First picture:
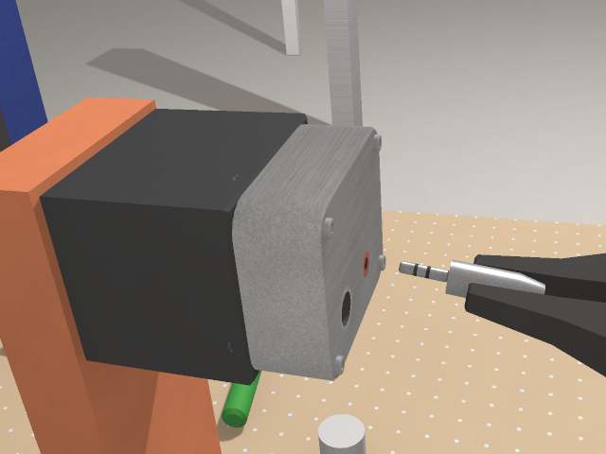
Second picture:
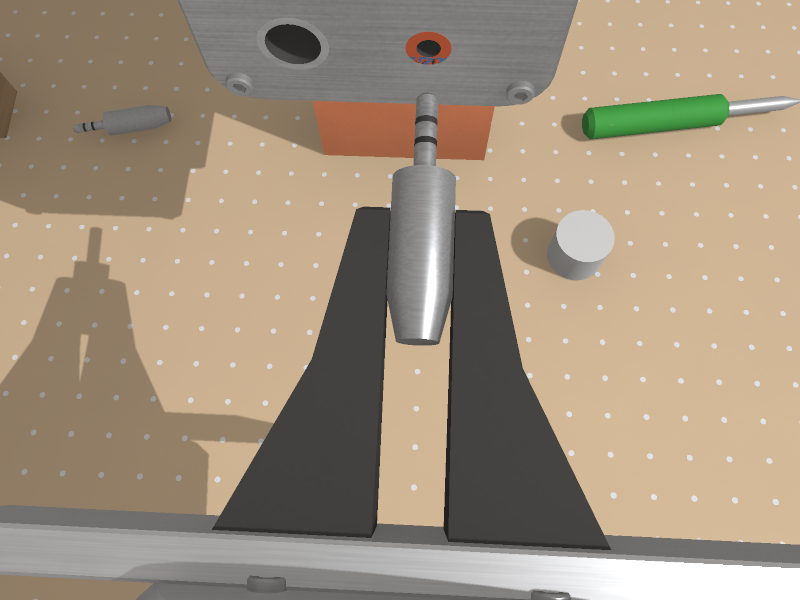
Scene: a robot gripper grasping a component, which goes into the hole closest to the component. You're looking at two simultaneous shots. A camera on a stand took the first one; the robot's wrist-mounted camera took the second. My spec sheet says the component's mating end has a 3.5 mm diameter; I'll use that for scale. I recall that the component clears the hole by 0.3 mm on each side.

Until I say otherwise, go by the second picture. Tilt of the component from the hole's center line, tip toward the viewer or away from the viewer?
Toward

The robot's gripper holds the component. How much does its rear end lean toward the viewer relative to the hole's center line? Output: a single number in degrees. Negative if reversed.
-7

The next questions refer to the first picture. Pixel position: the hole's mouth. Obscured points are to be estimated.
(366, 264)

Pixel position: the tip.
(399, 266)

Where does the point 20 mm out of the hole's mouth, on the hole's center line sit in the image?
(435, 270)

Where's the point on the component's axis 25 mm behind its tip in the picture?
(488, 284)

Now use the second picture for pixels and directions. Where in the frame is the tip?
(427, 96)

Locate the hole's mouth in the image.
(428, 48)

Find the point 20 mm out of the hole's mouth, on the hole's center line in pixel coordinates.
(424, 152)

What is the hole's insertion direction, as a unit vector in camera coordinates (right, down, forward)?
[0.05, -0.94, 0.35]

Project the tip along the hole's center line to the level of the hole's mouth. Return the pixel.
(429, 47)

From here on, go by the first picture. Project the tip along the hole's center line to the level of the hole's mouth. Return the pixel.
(366, 263)
